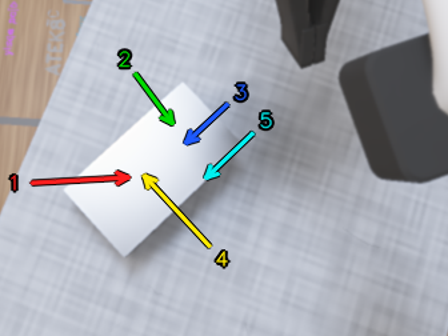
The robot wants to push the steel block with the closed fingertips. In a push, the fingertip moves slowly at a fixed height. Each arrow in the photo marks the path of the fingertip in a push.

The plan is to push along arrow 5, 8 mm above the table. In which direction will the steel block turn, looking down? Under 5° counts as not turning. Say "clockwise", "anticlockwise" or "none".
clockwise
